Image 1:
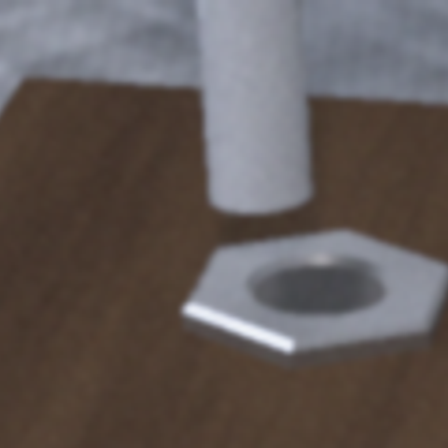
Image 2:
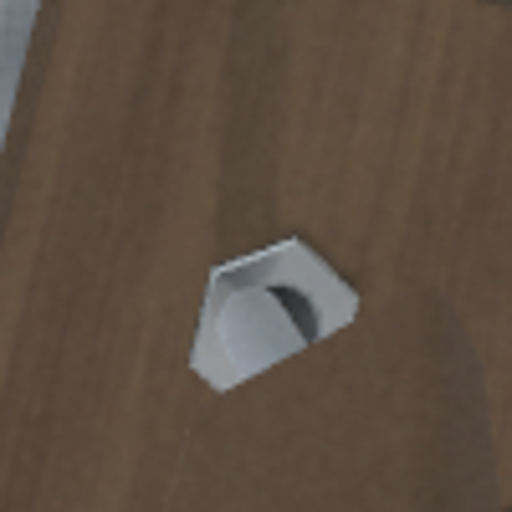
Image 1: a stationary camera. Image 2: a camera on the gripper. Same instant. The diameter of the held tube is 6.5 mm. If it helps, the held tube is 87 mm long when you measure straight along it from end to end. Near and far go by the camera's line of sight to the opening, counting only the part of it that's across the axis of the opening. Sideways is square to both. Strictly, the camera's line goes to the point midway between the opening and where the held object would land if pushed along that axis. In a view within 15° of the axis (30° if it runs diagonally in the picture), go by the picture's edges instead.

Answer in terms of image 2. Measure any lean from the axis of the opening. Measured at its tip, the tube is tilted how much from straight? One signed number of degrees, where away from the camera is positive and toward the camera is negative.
+5°
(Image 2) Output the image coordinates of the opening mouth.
(277, 332)
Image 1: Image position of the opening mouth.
(319, 284)
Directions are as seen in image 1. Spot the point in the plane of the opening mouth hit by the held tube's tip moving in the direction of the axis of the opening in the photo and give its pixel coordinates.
(261, 268)
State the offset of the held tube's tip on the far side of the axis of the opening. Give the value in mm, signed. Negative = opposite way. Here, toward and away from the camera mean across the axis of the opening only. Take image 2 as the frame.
-4
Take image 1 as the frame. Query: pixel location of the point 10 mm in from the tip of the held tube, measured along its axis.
(252, 42)
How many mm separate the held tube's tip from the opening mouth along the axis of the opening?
5 mm
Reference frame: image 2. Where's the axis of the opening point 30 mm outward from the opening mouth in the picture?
(348, 448)
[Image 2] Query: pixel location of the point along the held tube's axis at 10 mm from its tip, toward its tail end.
(265, 348)
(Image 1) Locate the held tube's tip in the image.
(260, 195)
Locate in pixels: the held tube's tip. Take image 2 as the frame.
(250, 322)
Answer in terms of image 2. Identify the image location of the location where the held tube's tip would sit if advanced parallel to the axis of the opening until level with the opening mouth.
(241, 306)
